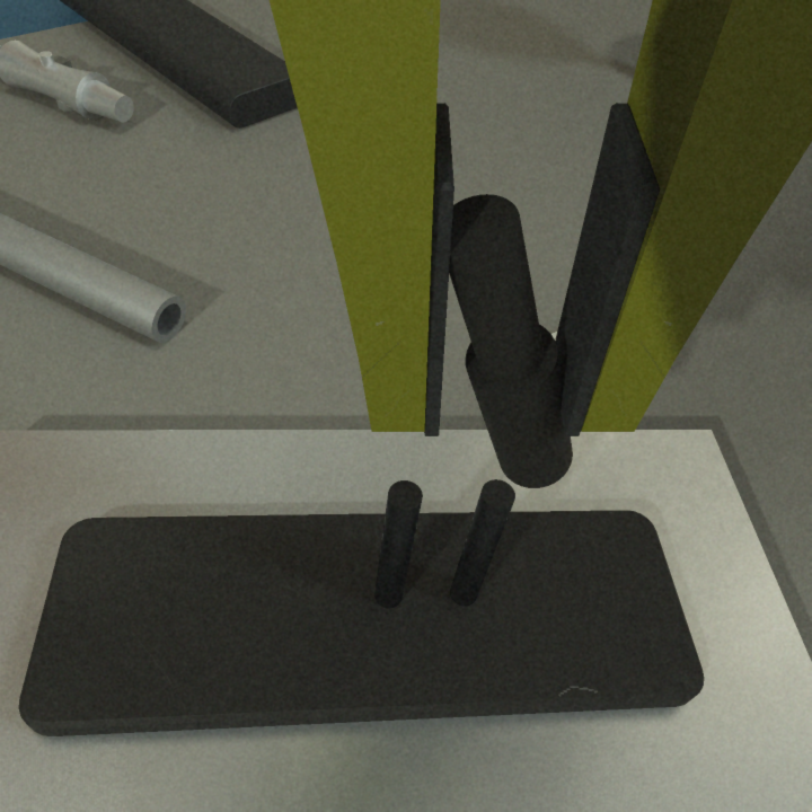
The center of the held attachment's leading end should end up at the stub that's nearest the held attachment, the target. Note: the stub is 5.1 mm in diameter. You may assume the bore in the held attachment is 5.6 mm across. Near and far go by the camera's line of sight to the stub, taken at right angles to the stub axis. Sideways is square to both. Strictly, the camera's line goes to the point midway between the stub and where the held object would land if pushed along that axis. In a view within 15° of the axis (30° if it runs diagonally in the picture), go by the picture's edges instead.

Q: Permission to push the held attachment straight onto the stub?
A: No. Swing the held attachment's tail end 15° to the right and 16° away from the viewer, pivoting on its leading end. Move the held attachment 3.0 mm to the left. Then slide it straight on.
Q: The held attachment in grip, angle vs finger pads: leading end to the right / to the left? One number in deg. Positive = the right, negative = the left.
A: 15
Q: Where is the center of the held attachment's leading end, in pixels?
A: (535, 455)
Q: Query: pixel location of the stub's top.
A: (498, 493)
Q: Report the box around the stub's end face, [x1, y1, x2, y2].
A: [481, 479, 515, 508]
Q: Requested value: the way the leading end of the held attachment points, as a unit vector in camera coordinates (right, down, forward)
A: [0.26, 0.50, 0.83]
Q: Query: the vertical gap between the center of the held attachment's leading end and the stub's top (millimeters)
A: 11.0
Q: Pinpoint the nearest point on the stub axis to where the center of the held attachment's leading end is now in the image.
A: (513, 450)
